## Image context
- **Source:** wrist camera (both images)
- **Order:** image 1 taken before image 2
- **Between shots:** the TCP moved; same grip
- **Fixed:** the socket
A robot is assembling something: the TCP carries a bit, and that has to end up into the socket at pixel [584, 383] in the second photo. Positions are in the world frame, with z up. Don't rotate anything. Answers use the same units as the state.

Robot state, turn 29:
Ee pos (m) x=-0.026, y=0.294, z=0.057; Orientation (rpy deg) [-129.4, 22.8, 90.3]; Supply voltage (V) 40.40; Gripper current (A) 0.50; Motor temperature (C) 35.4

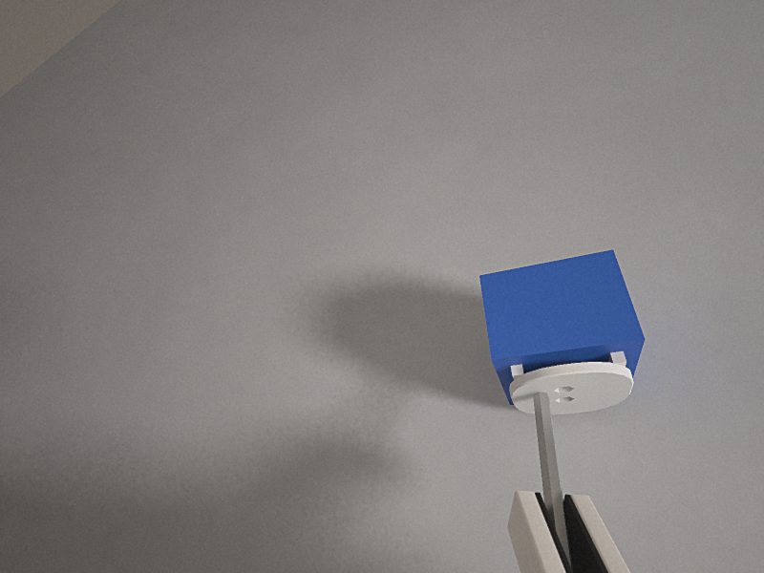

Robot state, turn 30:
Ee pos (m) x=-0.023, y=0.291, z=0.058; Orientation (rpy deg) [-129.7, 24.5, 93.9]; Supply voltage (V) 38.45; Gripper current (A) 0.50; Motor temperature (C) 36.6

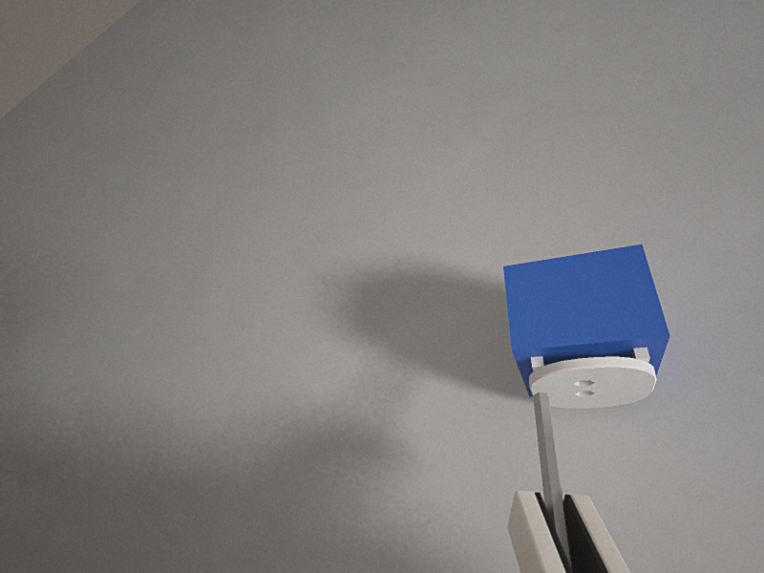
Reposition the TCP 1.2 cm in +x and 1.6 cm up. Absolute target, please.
x=-0.011, y=0.291, z=0.074
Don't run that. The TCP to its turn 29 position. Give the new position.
x=-0.026, y=0.294, z=0.057
